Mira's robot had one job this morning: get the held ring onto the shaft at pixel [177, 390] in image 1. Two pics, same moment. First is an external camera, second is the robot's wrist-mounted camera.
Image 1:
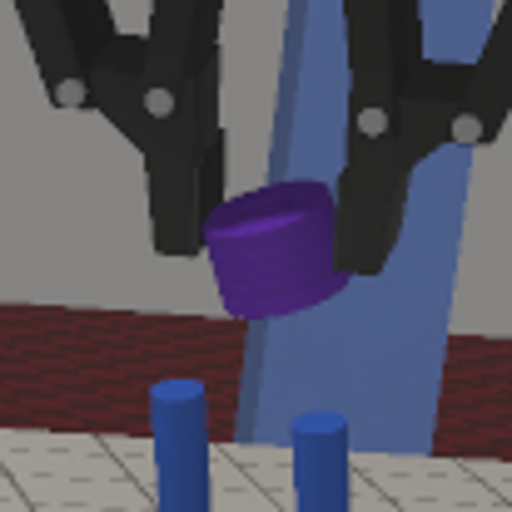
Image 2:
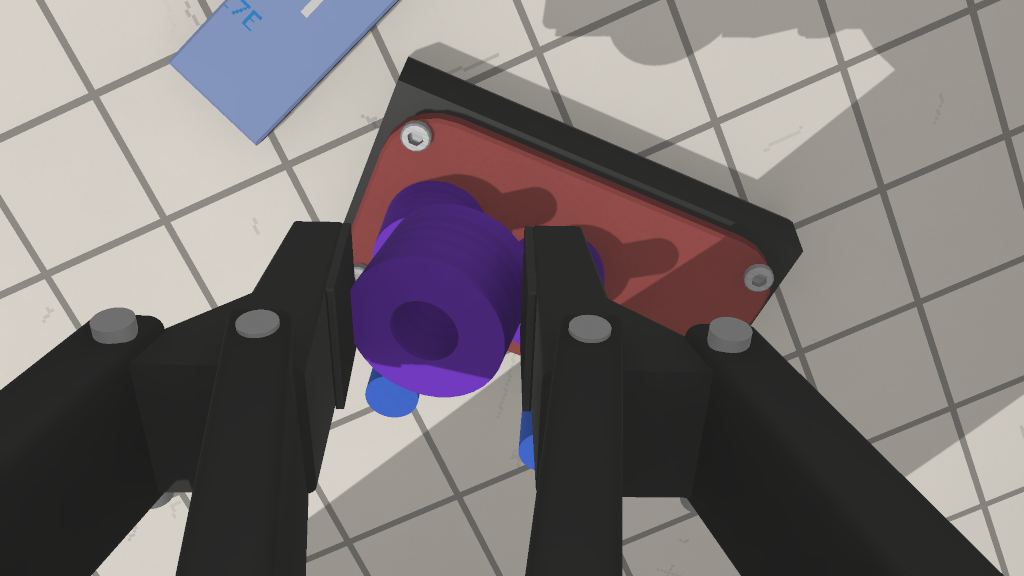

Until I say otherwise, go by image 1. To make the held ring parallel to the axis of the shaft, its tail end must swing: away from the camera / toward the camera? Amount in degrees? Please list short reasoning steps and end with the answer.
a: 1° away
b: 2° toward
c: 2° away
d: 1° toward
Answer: Leading end at (288, 291)
10 mm back along its center line: (273, 236)
If it were straight, that would be at (285, 235)
The difference has a component of 0.9 px away from the camera
At about 2.25 px/mm, that's 0.9 / 2.25 = 0.4 mm
Its tail end leans asin(0.4 / 10) = 2° that way, so its leading end points toward the camera
Answer: b
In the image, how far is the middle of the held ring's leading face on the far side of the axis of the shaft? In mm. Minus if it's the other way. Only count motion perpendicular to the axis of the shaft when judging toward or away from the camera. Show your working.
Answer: Image 1: leading end at (288, 291), shaft at (177, 390)
Image 2: leading end at (459, 271), shaft at (391, 397)
Let g be the gap along the axis, d the offset away from image 1's camera, and s the offset to the right in image 1
s ≈ 19.1 mm
In image 1 it looks 15.0 mm out along the axis: 0.91 g + 0.41 d - 0.01 s = 15.0
In image 2 it looks -19.8 mm out along the axis: 0.66 g - 0.66 d - 0.36 s = -19.8
Solving: g = 5.4 mm, d = 25.0 mm
Answer: 25.0
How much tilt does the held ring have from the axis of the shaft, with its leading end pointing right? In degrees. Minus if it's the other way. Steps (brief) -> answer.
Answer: Leading end at (288, 291)
10 mm back along its center line: (273, 236)
If it were straight, that would be at (285, 235)
The difference has a component of 12.2 px left
At about 6.07 px/mm, that's 12.2 / 6.07 = 2.0 mm
Its tail end leans asin(2.0 / 10) = 12° that way, so its leading end points right
Answer: 12
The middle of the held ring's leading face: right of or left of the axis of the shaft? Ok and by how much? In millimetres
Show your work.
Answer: Leading end at (288, 291), shaft at (177, 390)
Gap along the axis ≈ 5.5 mm
Pushed straight on, it lands at (289, 321)
Its miss has a component of 116.1 px right
Scale that way ≈ 6.08 px/mm
Offset = 116.1 / 6.08 = 19.1 mm
Answer: Right, 19.1 mm
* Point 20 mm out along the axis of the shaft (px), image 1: (169, 276)
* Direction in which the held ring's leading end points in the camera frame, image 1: [0.30, 0.84, 0.46]
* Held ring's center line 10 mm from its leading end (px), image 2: (437, 309)
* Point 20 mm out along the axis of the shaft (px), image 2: (369, 483)
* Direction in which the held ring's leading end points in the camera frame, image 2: [0.27, -0.53, 0.80]
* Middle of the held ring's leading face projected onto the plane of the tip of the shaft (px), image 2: (463, 251)
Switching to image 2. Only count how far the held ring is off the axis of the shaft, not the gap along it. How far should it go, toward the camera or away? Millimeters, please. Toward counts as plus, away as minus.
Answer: -30.9 mm
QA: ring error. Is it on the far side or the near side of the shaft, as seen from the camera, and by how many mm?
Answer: Near side, 30.9 mm
